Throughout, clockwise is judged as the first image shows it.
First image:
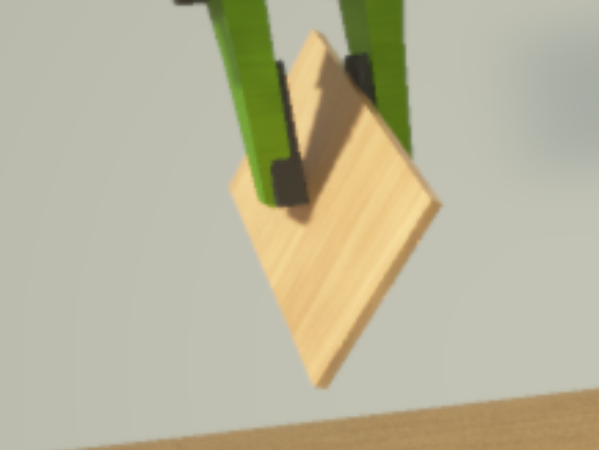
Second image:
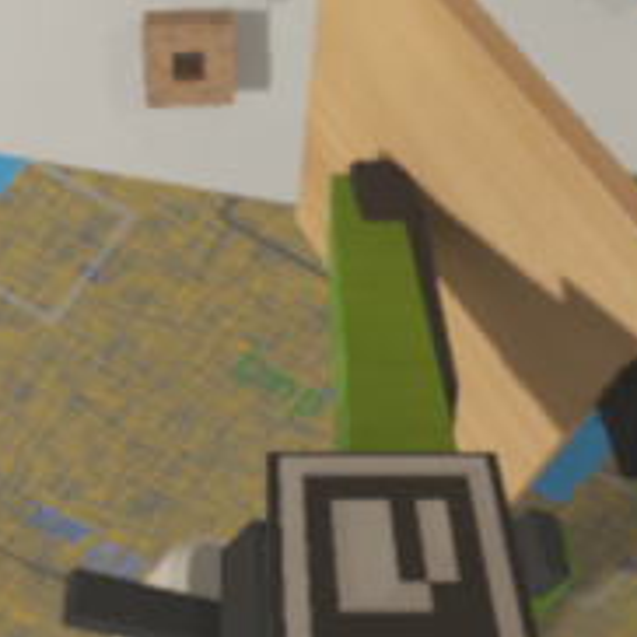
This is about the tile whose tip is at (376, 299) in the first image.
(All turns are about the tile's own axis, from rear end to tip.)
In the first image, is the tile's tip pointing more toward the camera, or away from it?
toward
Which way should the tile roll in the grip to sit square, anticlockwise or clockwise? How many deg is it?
anticlockwise, 31.4°
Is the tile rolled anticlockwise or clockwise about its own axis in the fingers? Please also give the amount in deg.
clockwise, 31.4°
